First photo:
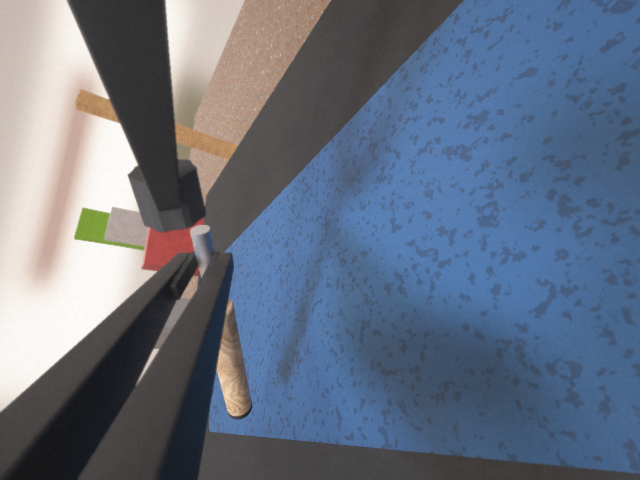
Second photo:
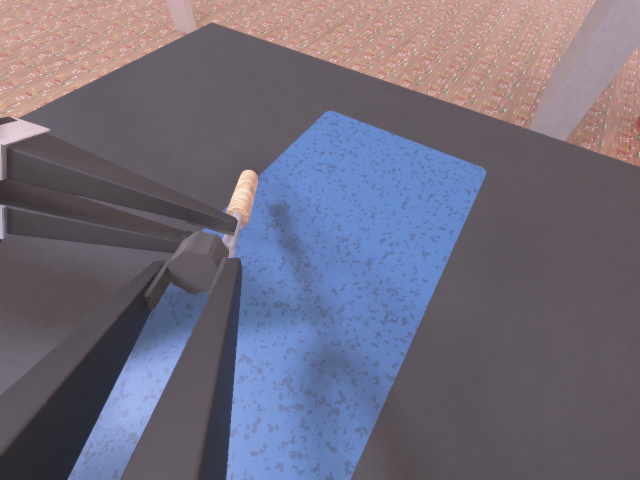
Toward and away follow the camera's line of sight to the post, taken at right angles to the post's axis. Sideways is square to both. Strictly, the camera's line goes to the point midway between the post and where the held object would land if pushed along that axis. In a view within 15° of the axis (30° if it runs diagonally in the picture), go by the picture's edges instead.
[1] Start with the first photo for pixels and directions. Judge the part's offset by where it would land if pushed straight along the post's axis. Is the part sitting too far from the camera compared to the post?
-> No
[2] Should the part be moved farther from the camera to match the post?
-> Yes
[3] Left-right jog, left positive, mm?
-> -8.1 mm
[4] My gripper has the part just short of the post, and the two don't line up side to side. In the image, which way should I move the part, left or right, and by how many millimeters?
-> Right, 8.1 mm
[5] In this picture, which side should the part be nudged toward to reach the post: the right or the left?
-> It should be nudged toward the right.
